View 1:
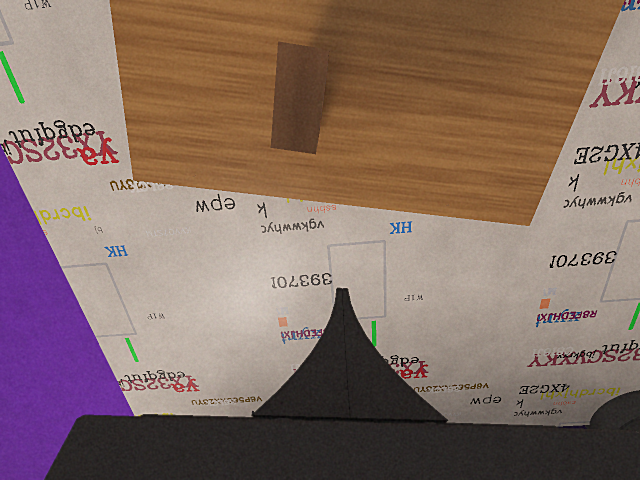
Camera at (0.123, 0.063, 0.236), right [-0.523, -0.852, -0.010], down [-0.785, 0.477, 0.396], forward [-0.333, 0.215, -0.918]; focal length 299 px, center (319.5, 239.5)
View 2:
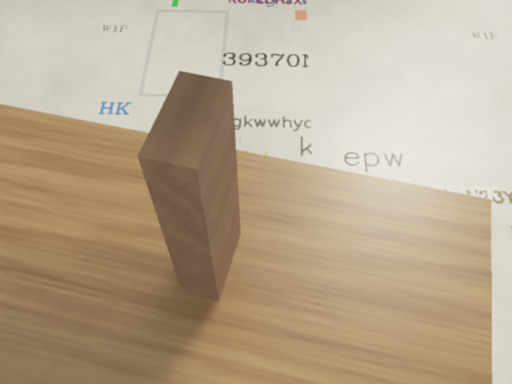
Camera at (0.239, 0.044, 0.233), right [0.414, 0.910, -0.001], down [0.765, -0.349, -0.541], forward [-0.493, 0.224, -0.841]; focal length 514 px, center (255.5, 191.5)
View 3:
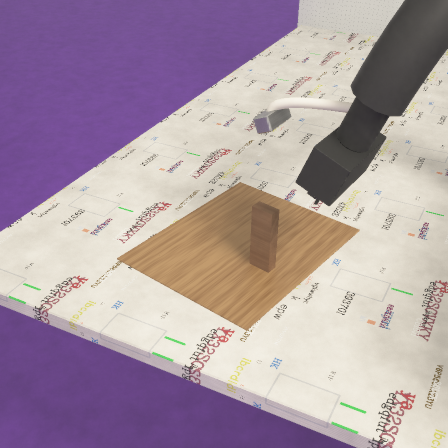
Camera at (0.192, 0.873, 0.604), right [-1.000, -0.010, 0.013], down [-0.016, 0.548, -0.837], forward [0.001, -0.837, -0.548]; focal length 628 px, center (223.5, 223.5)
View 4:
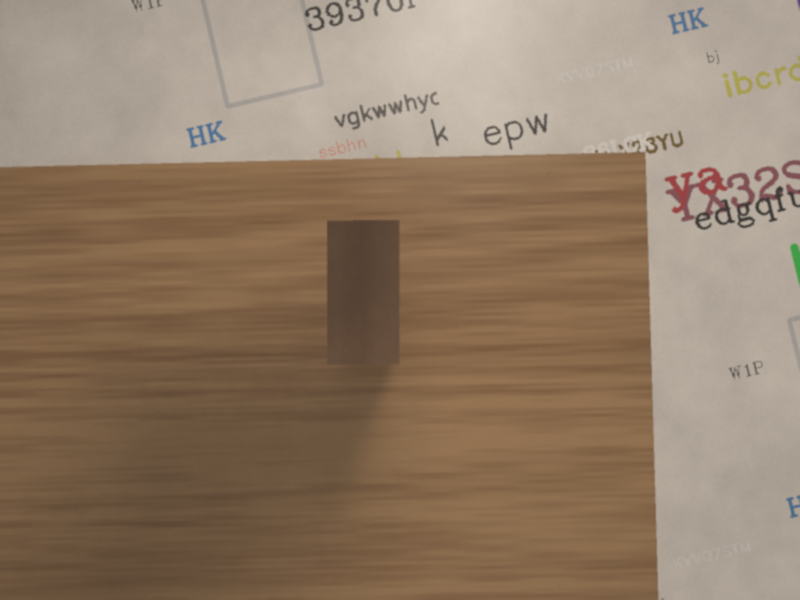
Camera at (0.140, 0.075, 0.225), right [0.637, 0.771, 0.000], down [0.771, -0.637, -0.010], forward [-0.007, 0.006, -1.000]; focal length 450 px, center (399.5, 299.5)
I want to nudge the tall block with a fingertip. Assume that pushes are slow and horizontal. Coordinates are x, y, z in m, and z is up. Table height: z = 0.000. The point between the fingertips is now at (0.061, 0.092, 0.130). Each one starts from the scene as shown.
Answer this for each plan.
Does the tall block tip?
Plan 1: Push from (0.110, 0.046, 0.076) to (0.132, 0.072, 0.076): Yes
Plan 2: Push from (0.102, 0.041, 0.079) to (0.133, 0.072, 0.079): Yes
